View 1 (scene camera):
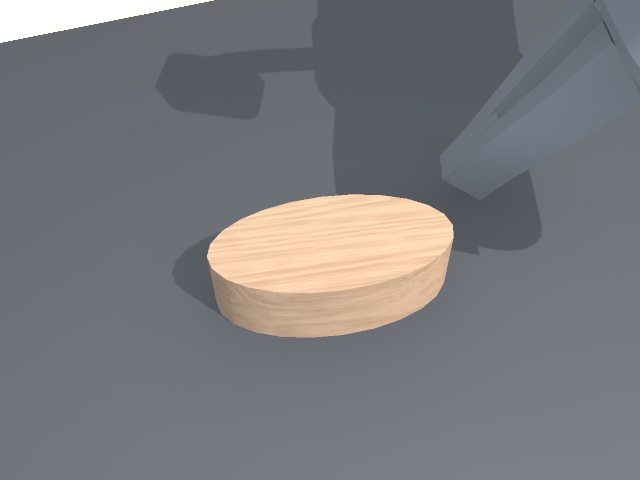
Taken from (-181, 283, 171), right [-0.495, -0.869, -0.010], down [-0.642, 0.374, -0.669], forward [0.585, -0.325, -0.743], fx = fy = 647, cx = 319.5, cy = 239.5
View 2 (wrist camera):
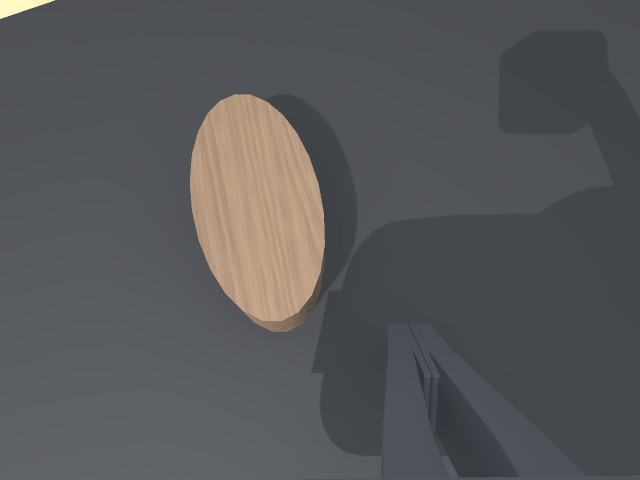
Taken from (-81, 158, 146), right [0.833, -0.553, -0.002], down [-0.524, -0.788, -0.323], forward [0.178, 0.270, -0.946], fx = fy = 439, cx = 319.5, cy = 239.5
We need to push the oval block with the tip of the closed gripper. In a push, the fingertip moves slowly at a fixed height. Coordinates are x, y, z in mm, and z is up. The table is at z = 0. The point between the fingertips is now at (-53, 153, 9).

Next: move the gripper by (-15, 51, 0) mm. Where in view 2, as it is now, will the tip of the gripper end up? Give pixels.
(275, 243)

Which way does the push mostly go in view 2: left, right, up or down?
left

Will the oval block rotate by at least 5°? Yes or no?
Yes

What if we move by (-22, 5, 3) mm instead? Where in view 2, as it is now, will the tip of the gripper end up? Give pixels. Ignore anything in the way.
(338, 379)
